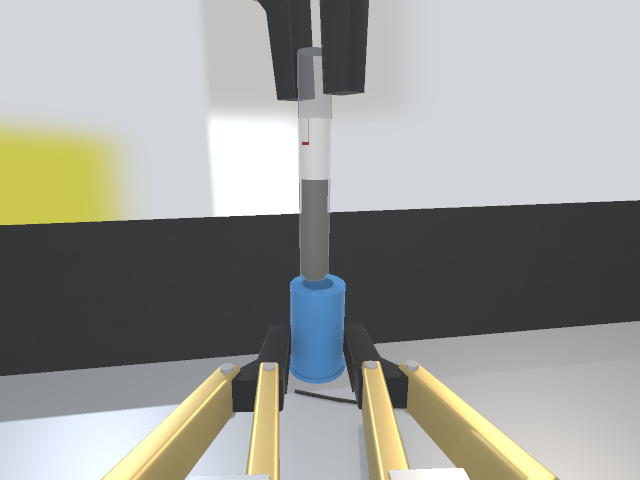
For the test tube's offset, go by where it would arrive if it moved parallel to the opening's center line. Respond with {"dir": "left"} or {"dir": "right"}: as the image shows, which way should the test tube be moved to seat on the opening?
{"dir": "right"}
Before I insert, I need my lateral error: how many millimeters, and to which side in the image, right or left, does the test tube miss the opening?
1.7 mm, left
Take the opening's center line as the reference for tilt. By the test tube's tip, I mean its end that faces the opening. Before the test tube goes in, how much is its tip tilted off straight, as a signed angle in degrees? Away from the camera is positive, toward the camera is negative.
+4°
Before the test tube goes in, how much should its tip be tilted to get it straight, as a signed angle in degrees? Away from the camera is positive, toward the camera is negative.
-4°
